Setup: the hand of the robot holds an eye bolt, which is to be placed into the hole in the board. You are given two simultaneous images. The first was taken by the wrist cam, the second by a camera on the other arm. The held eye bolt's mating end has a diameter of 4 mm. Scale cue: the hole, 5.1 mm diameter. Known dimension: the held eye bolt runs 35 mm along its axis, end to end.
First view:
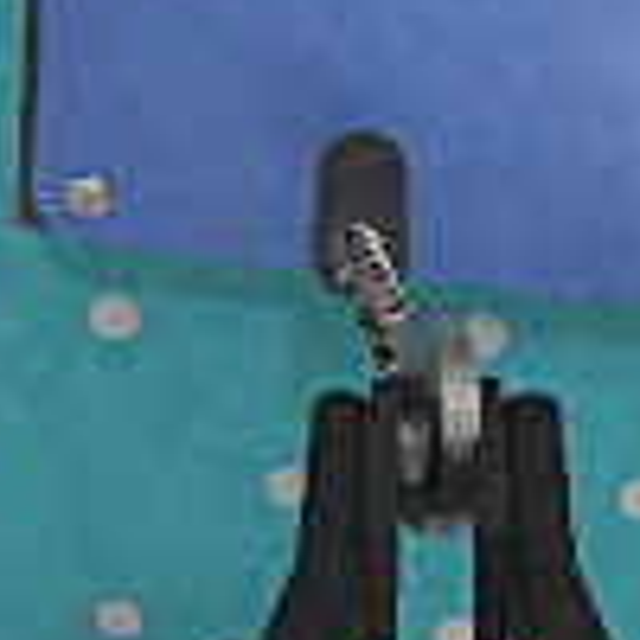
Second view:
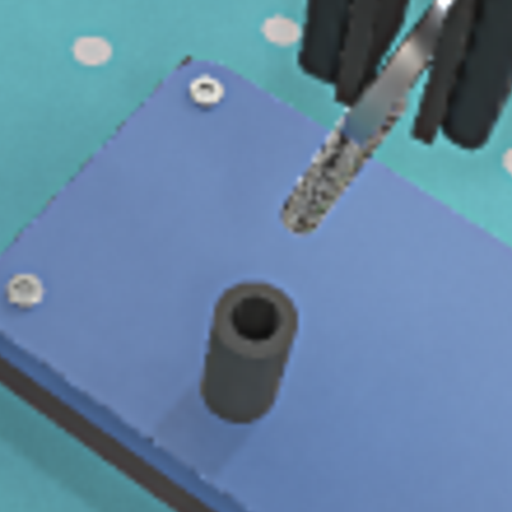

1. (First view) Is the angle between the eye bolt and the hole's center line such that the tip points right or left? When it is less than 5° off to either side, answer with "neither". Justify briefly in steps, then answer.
Tip at (355, 246)
30 mm back along its center line: (438, 439)
If it were straight, that would be at (345, 460)
The difference has a component of 92.0 px right
At about 15.66 px/mm, that's 92.0 / 15.66 = 5.9 mm
Its tail end leans asin(5.9 / 30) = 11° that way, so its tip points left
Answer: left
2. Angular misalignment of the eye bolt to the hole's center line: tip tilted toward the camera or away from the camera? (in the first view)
away
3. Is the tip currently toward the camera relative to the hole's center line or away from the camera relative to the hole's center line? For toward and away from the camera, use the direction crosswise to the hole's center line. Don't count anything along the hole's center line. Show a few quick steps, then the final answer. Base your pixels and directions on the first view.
The first view: tip at (355, 246), hole at (359, 256)
The second view: tip at (298, 217), hole at (255, 318)
Let g be the gap along the axis, d the offset away from the first view's camera, and s the offset to the right in the first view
s ≈ -0.3 mm
In the first view it looks -0.8 mm out along the axis: 0.46 g + 0.89 d = -0.8
In the second view it looks 10.3 mm out along the axis: 0.46 g - 0.84 d - 0.29 s = 10.3
Solving: g = 10.6 mm, d = -6.4 mm
Answer: toward
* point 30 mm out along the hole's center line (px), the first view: (350, 451)
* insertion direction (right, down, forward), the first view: [-0.02, -0.37, 0.93]
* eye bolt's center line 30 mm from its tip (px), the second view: (421, 46)
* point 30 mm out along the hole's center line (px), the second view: (295, 151)
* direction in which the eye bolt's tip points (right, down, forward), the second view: [-0.17, 0.41, 0.90]
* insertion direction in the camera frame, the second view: [0.02, 0.48, 0.88]
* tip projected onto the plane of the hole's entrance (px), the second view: (285, 270)
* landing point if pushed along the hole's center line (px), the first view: (358, 189)
